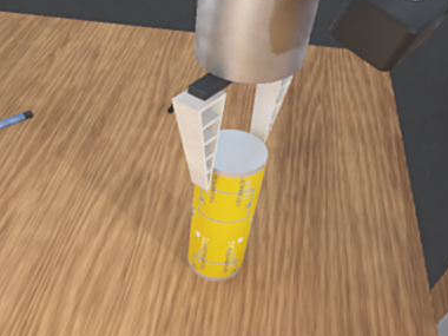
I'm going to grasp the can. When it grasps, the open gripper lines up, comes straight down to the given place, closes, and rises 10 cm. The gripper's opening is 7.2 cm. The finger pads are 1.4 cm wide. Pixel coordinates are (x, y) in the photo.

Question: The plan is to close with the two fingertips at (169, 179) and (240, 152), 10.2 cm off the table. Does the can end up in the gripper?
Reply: No
